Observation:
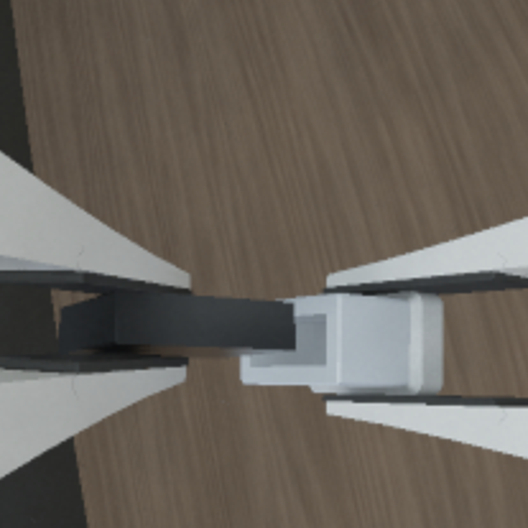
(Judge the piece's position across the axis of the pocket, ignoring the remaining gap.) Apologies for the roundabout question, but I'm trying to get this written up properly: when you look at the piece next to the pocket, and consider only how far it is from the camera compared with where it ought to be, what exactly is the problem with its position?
It's too close to the camera
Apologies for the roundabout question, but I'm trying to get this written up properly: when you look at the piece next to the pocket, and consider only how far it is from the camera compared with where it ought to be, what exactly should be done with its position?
Move it farther from the camera
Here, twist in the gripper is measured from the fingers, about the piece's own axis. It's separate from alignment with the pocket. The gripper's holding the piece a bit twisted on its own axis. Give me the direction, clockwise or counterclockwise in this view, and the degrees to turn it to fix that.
Clockwise, 6.5°
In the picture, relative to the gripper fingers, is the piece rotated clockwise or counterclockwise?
It's rotated counterclockwise.
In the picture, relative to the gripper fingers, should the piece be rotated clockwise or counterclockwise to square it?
It should be rotated clockwise.
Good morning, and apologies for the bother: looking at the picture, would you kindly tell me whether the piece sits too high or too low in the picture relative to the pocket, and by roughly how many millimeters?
Too high, by 1.3 mm
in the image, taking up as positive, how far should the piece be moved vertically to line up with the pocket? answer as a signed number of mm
-1.3 mm
